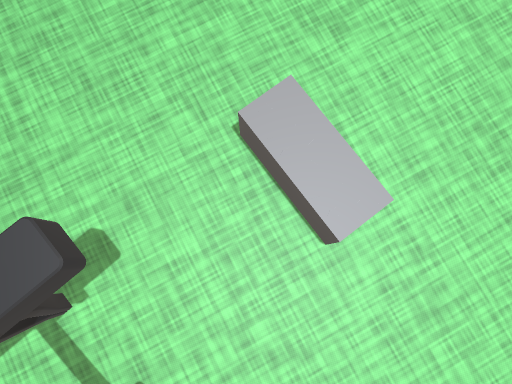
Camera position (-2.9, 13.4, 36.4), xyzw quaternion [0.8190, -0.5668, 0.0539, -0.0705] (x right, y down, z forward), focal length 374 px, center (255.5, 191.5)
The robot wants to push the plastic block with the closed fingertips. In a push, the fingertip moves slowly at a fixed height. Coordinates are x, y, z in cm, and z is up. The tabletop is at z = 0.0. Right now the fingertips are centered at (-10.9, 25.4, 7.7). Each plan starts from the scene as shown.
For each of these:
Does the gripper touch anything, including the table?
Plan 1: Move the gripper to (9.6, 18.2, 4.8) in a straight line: Yes.
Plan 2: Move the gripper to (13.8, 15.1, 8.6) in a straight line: No.
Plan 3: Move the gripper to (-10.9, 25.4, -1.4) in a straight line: Yes.
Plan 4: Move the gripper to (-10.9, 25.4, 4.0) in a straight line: No.
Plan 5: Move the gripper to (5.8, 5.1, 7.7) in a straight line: No.
